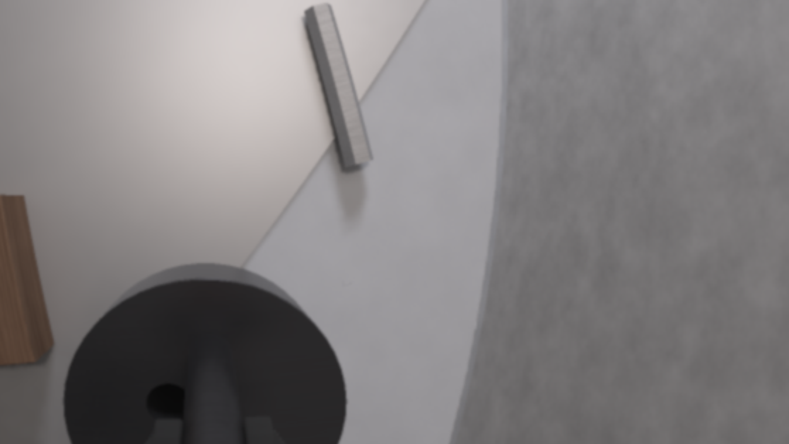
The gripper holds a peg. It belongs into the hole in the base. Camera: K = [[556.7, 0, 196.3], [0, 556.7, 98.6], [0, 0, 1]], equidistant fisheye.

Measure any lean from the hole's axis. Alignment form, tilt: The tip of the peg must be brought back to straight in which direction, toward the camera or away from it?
The tip must be brought back 5.8° away from the camera.

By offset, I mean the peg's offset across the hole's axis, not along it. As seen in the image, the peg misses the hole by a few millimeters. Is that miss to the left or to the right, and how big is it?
To the right, 15 mm

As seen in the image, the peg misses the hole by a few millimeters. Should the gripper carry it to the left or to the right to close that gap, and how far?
To the left, 15 mm

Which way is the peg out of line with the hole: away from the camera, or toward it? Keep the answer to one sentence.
It is out of line toward the camera.

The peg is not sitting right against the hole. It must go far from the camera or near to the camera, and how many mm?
Far from the camera, by 25 mm.

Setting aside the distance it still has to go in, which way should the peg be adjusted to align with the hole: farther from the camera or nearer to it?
Farther
